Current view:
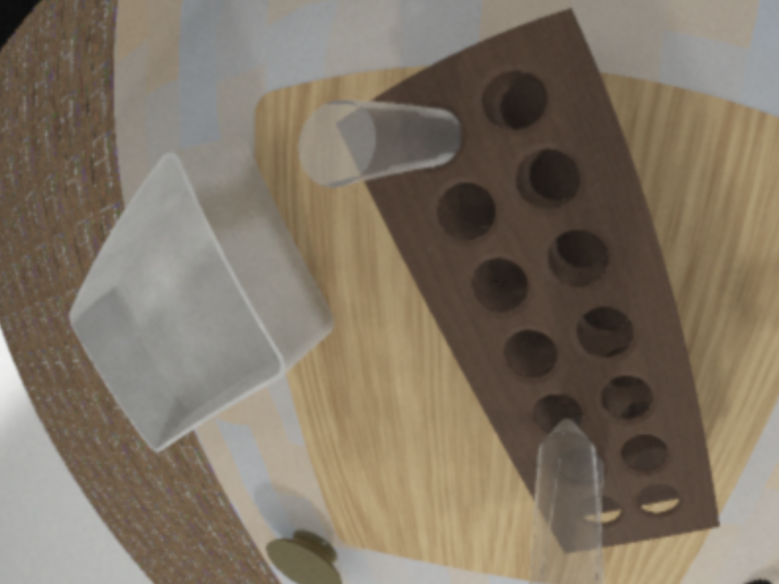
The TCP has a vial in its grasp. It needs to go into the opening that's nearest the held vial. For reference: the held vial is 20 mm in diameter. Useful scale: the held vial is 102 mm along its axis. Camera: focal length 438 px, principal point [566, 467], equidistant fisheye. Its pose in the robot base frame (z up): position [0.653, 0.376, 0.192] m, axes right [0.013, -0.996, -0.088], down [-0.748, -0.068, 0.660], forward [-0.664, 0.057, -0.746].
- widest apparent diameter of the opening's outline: 51 px
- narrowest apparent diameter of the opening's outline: 41 px

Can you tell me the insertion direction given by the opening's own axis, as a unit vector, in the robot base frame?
[0.00, 0.00, -1.00]

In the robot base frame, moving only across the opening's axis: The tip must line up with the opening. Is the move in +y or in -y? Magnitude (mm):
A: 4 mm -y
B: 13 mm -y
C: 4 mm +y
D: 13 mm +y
C
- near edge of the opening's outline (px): [560, 395]

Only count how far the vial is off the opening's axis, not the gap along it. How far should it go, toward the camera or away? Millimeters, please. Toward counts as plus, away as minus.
-3 mm

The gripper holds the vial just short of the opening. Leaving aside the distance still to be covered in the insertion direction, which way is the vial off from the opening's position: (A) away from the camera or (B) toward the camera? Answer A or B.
B
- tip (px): [566, 424]
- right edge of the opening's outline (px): [582, 421]
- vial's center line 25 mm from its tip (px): [566, 467]
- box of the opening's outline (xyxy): [532, 395, 582, 436]

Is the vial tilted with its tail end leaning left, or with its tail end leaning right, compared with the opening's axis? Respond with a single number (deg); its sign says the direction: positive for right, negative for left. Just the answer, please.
5

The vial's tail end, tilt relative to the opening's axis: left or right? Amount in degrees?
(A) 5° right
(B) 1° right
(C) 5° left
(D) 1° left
A
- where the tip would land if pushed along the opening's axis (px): [568, 412]

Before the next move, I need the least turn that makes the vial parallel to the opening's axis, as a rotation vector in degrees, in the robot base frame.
[-5, 0, 0]
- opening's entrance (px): [557, 416]

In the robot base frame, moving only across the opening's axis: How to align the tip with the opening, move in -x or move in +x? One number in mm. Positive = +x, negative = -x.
-2
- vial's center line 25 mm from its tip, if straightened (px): [560, 466]

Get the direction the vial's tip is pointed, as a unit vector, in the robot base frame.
[0.00, 0.09, -1.00]
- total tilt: 5°
